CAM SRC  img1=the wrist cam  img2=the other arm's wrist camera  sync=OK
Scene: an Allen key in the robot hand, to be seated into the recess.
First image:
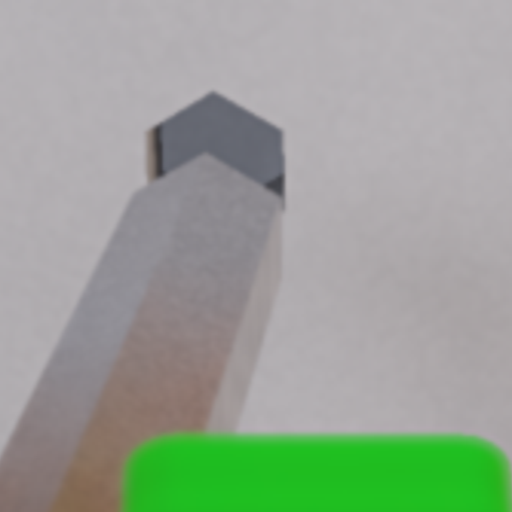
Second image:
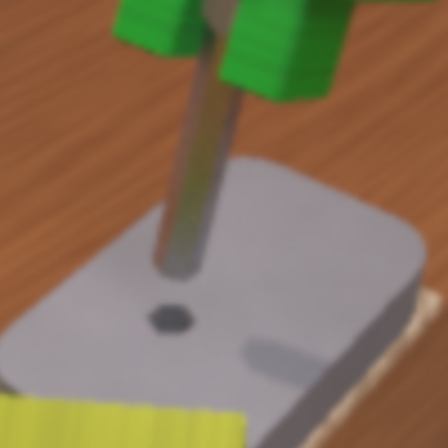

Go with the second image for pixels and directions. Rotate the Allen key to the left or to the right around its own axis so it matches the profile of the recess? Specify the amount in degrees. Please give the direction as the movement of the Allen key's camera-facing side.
right, 0.9°
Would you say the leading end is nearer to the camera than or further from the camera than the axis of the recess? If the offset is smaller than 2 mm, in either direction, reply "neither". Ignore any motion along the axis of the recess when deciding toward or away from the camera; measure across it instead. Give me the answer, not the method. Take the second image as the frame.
neither
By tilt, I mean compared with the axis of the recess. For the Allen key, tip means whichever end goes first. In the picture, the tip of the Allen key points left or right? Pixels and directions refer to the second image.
left
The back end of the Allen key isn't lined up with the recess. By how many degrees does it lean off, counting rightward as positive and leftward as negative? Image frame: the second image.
+7.7°
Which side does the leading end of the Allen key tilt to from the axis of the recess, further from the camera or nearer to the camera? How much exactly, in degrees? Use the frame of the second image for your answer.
nearer, 2.9°
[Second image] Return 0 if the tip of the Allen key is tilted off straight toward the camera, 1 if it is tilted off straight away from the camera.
0
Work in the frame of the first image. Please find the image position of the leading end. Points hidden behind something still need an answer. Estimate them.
(209, 232)
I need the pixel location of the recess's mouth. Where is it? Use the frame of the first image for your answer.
(215, 171)
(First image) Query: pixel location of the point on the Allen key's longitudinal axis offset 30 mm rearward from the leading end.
(107, 489)
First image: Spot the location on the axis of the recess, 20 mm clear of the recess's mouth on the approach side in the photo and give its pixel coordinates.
(192, 259)
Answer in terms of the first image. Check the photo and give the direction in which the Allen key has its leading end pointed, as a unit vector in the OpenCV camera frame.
[0.13, -0.55, 0.82]
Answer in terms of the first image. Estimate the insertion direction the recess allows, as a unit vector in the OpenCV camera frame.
[0.05, -0.46, 0.89]
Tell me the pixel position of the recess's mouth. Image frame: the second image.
(171, 319)
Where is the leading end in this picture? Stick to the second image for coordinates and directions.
(175, 268)
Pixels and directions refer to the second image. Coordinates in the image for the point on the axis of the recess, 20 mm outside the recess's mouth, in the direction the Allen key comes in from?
(177, 237)
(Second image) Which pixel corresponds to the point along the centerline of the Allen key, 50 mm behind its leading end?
(231, 36)
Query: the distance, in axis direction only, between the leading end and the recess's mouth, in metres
0.0119 m
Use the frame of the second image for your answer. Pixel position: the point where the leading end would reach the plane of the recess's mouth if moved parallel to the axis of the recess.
(172, 316)
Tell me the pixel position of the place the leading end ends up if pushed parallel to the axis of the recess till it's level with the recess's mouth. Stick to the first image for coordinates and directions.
(221, 182)
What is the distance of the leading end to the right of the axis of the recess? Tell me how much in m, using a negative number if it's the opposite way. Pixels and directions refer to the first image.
0.0004
